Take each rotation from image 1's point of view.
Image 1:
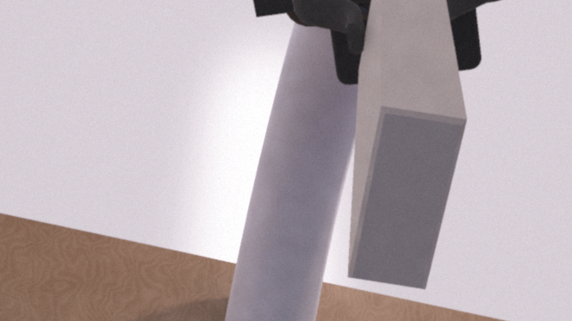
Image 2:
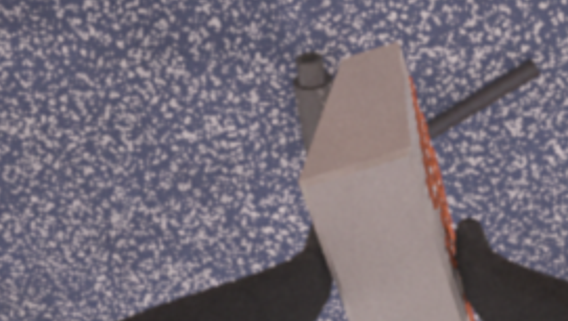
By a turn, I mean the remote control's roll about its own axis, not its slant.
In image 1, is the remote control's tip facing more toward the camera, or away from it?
toward
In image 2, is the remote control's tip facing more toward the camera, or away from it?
away
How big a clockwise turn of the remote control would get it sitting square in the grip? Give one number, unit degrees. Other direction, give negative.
-18
